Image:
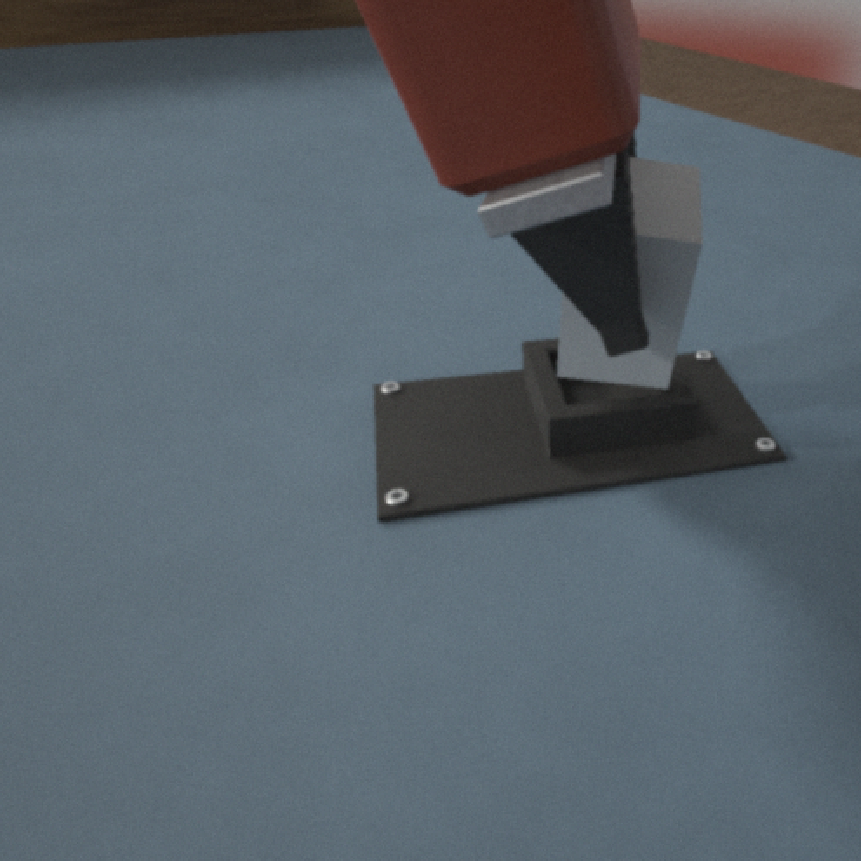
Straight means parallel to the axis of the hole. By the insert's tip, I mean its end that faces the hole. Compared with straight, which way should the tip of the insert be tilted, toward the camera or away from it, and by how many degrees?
Toward the camera, 15°

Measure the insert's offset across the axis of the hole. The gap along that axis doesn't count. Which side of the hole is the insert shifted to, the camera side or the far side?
The camera side, 11 mm.

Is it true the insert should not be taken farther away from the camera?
No

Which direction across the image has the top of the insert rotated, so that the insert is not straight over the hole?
Right

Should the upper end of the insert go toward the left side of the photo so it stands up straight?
Yes

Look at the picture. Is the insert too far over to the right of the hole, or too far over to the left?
right

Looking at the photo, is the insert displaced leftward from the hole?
No

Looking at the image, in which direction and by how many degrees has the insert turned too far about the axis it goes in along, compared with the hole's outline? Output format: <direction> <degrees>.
clockwise 17

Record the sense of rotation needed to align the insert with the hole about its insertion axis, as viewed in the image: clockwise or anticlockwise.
anticlockwise
